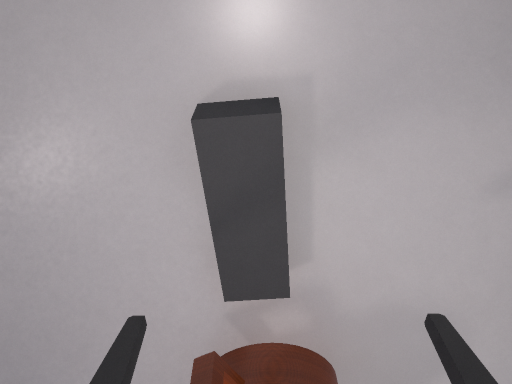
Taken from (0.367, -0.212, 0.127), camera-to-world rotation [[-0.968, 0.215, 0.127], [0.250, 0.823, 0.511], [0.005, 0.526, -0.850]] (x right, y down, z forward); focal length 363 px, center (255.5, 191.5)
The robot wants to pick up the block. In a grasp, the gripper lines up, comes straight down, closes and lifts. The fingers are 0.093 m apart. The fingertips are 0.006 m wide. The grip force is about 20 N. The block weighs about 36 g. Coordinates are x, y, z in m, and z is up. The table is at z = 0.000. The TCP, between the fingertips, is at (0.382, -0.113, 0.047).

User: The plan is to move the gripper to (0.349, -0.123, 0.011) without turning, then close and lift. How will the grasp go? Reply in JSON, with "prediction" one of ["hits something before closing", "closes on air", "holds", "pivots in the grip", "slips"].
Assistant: {"prediction": "hits something before closing"}

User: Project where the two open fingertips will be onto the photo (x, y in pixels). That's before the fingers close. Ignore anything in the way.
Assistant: (235, 213) and (473, 212)

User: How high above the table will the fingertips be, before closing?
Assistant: 0.011 m

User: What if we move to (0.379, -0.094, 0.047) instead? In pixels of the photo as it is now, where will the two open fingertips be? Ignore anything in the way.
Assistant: (174, 353) and (433, 351)

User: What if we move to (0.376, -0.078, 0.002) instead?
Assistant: (209, 288) and (400, 287)

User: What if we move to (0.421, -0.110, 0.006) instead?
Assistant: (90, 265) and (299, 264)

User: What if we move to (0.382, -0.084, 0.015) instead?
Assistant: (190, 304) and (398, 303)

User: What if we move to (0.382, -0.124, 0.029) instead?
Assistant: (146, 260) and (405, 259)

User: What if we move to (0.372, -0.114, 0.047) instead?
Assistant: (172, 312) and (456, 311)

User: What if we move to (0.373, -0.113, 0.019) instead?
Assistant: (184, 259) and (420, 257)
